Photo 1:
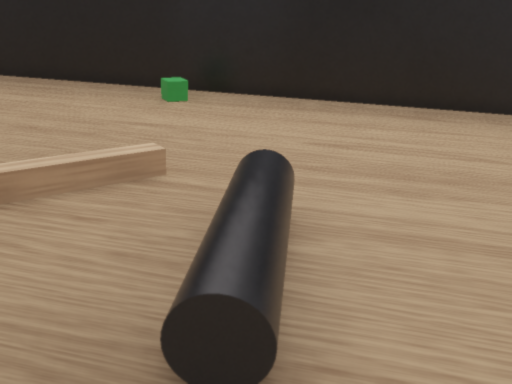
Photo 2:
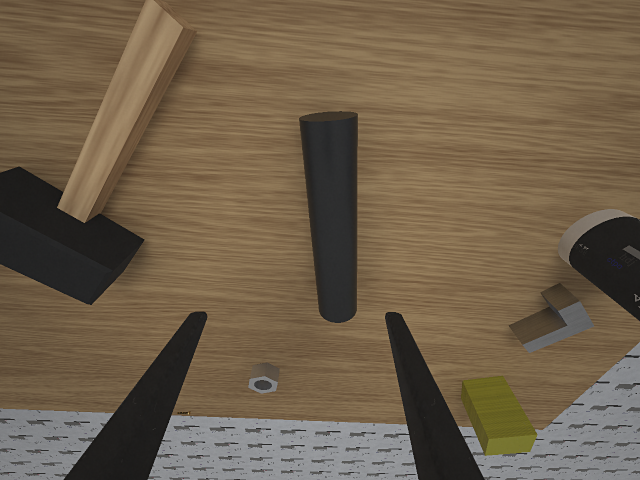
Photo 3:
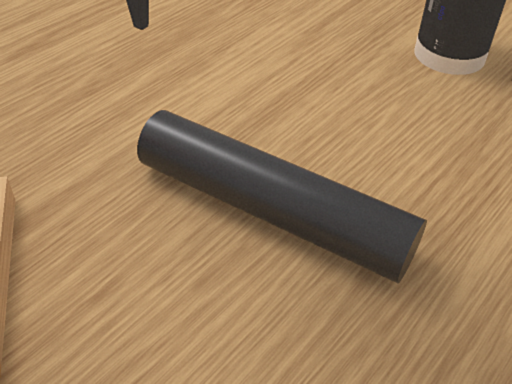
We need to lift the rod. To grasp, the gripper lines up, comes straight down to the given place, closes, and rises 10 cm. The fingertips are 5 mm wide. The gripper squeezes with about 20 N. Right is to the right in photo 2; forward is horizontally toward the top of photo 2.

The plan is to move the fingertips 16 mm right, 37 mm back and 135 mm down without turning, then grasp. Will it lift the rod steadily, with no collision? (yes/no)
yes

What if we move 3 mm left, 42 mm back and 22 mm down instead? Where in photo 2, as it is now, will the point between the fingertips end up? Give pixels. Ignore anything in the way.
[297, 335]

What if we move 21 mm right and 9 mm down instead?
[346, 299]
